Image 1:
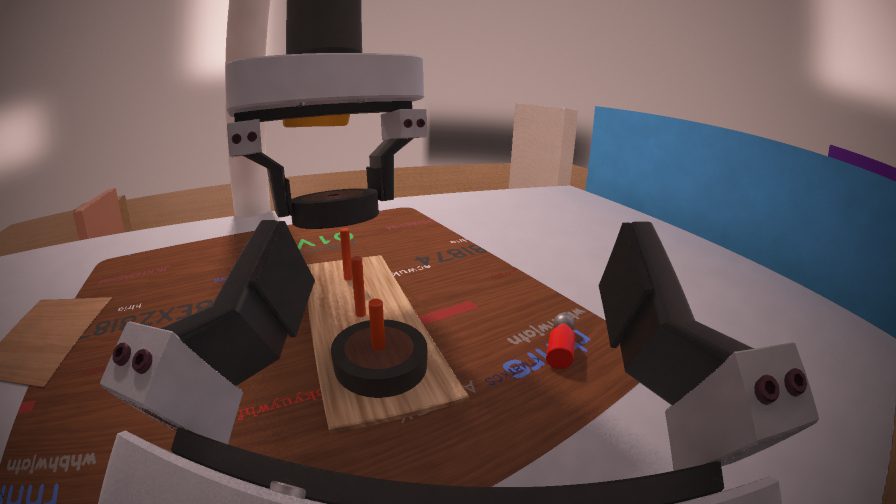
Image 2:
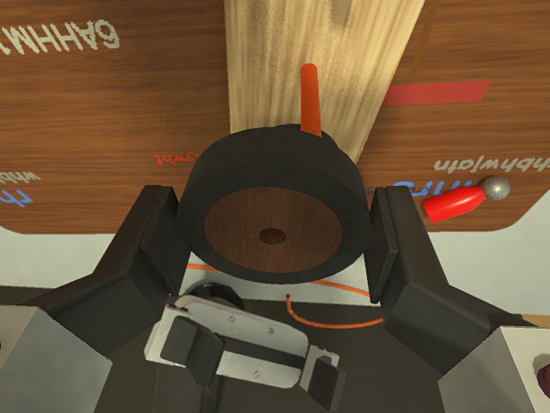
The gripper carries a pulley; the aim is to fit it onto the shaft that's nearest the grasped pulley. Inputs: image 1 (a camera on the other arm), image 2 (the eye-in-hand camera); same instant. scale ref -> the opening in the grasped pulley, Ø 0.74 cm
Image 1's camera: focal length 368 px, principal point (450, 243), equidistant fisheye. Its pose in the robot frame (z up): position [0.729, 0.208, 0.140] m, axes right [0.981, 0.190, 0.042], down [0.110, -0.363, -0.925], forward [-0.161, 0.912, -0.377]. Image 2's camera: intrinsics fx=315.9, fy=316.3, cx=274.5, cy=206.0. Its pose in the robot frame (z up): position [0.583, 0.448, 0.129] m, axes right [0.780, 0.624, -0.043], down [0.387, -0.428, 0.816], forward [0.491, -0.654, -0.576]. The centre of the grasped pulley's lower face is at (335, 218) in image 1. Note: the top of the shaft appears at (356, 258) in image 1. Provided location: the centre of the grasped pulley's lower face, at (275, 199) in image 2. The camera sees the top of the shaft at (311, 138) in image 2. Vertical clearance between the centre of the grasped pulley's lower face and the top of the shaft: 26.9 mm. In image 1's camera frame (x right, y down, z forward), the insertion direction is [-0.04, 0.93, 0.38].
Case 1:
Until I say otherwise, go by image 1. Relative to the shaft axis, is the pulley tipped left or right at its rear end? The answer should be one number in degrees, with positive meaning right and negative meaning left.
-3

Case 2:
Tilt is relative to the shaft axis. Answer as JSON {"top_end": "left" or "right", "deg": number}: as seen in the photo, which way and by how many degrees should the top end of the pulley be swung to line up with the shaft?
{"top_end": "right", "deg": 3}

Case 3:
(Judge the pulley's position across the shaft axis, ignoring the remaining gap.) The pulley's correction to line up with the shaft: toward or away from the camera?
Away

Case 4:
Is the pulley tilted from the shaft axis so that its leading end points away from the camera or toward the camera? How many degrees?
Toward, 7°

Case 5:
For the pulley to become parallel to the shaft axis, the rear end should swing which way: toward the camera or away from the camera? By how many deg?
Toward, 7°
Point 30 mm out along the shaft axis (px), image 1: (353, 211)
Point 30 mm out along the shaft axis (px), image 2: (313, 210)
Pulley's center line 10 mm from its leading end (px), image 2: (273, 225)
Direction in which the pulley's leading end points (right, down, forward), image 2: [0.07, -0.73, 0.68]
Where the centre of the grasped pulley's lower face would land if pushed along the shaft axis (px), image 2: (279, 137)
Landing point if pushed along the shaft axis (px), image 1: (338, 260)

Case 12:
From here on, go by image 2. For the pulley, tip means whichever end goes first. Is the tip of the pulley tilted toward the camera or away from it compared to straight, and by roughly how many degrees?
Away from the camera, 8°
